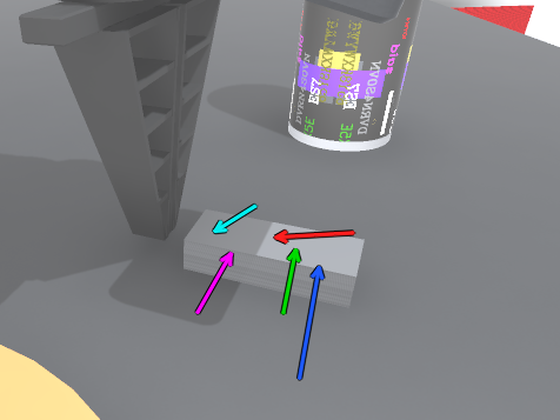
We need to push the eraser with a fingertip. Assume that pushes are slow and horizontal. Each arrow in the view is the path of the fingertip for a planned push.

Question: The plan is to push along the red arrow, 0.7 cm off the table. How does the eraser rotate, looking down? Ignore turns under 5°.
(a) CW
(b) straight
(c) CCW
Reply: b
